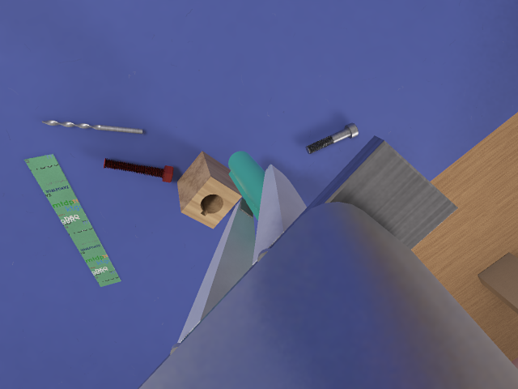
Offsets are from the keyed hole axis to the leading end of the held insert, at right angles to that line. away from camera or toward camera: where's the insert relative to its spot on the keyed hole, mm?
toward camera, 25.4 mm
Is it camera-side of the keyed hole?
Yes.
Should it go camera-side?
No.
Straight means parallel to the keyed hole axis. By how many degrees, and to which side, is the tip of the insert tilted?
4° to the left
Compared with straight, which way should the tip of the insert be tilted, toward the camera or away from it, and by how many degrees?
Toward the camera, 4°
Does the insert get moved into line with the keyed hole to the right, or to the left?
left
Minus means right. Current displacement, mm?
-28.6 mm
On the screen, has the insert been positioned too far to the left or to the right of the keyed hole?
It has been positioned too far to the right.
